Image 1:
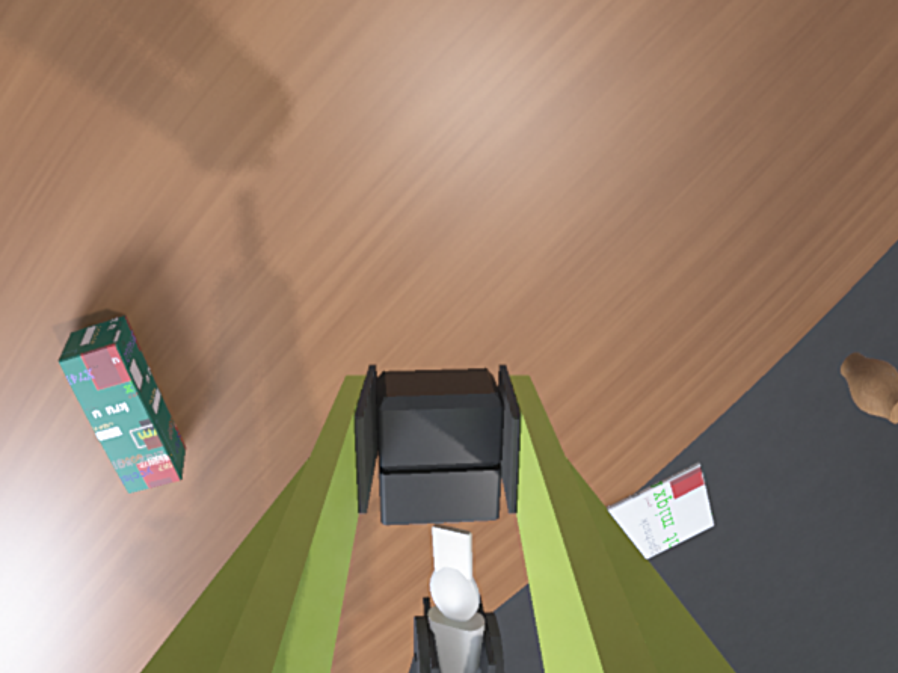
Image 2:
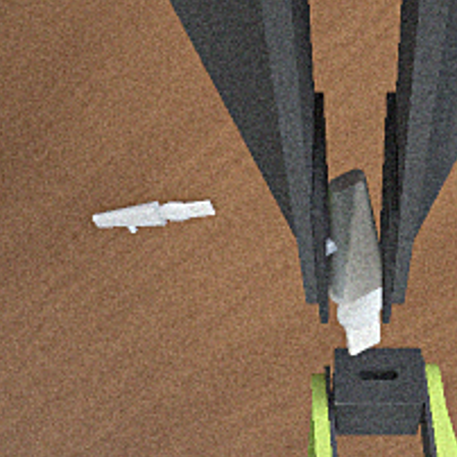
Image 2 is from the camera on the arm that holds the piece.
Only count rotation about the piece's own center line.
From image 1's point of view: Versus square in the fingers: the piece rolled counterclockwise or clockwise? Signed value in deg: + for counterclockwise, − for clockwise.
-29

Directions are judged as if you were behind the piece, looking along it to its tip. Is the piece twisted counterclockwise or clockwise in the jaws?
counterclockwise
